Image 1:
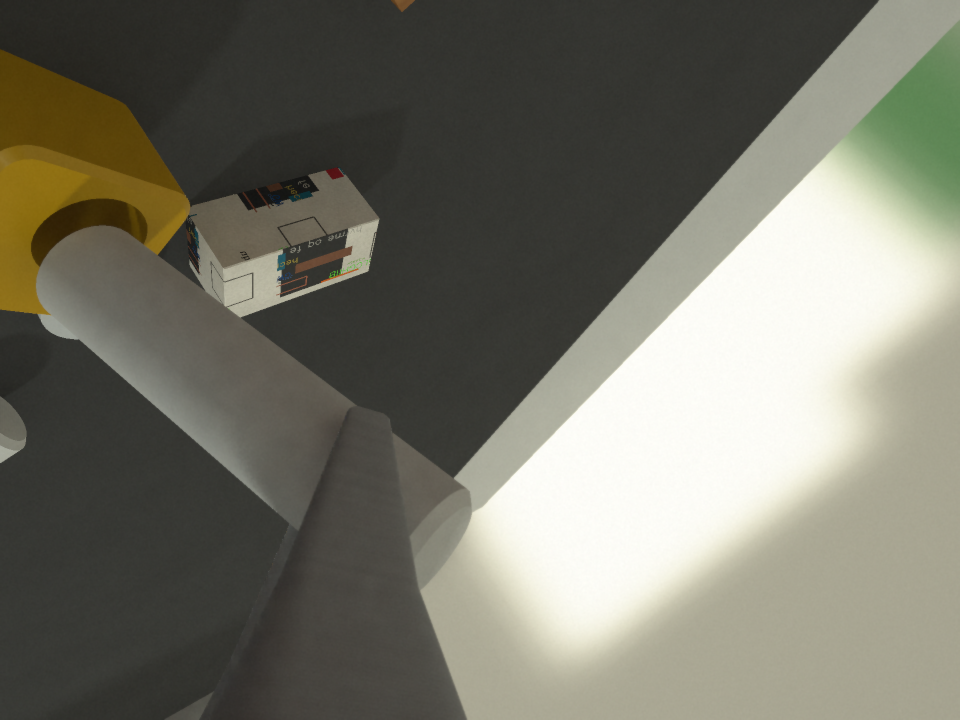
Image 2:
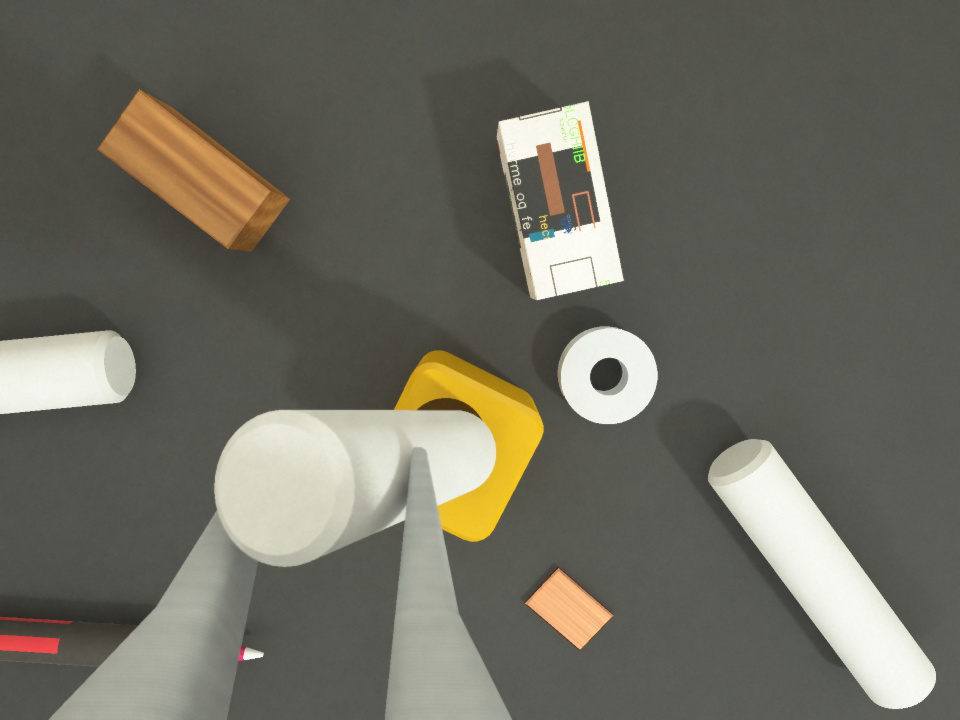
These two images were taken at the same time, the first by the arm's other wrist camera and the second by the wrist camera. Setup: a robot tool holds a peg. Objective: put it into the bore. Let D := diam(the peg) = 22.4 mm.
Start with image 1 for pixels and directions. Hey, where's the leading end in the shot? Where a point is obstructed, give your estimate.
(86, 270)
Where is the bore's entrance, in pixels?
(92, 240)
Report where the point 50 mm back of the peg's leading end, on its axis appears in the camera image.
(247, 400)
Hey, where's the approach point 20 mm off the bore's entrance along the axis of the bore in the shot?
(131, 309)
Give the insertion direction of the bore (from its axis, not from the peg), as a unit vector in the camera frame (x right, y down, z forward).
[-0.58, -0.75, 0.32]
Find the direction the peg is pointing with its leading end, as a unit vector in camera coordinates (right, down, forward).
[-0.78, -0.52, 0.34]
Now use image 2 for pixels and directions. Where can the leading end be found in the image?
(457, 451)
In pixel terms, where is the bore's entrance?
(445, 437)
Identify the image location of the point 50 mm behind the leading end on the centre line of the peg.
(391, 465)
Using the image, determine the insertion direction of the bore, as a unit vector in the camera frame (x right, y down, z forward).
[0.00, -0.12, 0.99]
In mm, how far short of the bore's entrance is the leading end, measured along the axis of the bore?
4.8 mm
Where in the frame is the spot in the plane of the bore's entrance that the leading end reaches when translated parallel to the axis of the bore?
(458, 447)
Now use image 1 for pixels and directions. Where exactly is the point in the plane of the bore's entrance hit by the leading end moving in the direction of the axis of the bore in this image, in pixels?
(77, 253)
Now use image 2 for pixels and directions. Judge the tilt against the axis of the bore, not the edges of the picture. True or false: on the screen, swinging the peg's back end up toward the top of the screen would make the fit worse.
True
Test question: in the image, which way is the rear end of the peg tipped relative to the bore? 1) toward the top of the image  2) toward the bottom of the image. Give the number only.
1
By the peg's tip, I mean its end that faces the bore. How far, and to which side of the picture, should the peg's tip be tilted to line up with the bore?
13.9° to the left
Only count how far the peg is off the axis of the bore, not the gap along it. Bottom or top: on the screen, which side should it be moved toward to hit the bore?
top
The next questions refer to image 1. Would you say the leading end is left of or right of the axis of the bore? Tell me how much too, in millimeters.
left, 3.7 mm
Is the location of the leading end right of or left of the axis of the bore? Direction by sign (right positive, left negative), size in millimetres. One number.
-3.7
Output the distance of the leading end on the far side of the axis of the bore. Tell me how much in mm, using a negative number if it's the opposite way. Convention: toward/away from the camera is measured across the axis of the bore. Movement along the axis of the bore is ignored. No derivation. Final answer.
2.3
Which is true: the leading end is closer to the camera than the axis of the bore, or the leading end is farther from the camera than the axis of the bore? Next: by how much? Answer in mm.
farther, 2.3 mm
